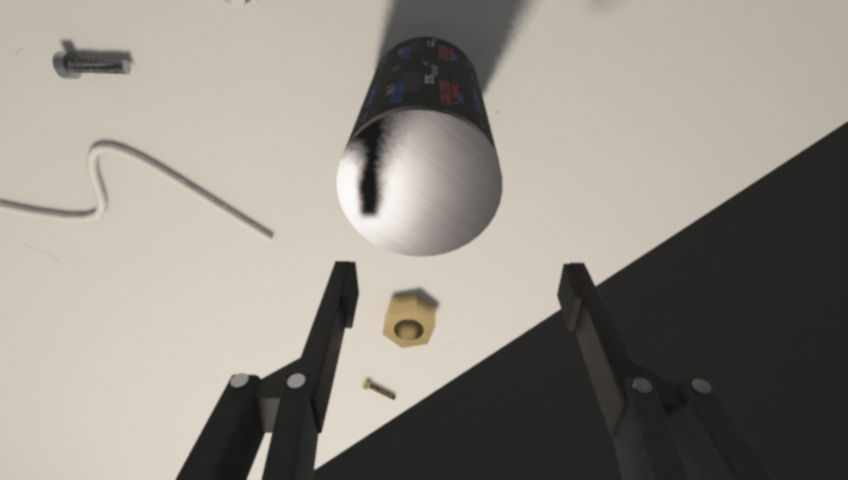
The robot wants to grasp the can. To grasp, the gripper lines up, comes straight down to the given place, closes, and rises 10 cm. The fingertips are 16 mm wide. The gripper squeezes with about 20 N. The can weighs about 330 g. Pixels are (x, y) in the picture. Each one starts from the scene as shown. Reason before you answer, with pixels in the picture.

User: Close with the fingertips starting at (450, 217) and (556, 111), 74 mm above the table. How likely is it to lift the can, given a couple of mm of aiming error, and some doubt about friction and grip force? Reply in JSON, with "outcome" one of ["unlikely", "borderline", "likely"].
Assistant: Way in: clear.
The fingers overlap it by 48 mm from their tips.
They meet a corner or a slope.
That's too steep for friction to hold.
Answer: {"outcome": "unlikely"}

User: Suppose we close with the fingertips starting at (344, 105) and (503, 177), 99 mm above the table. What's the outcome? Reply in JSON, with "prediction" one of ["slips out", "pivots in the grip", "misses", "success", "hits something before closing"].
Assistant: Way in: clear.
The fingers overlap it by 23 mm from their tips.
Width at the pads: 65 mm
Once gripped, the pads press on it about 5° from head-on.
Weight: about 330 g
Center of mass: (423, 132), 11 mm horizontally from the middle of where it's gripped
The pads can hold that.
Answer: {"prediction": "success"}

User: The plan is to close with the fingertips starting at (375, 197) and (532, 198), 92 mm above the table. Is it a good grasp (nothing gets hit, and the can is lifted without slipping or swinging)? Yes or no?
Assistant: Way in: a finger hits the can at (365, 218).
Answer: No

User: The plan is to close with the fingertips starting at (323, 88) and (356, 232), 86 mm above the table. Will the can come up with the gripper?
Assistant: Way in: clear.
The fingers overlap it by 36 mm from their tips.
They only catch its edge, so the first finger pushes it aside.
Answer: No.

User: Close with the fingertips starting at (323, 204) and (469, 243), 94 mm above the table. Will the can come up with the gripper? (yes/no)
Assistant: Way in: clear.
The fingers overlap it by 28 mm from their tips.
They meet a corner or a slope.
That's too steep for friction to hold.
Answer: no
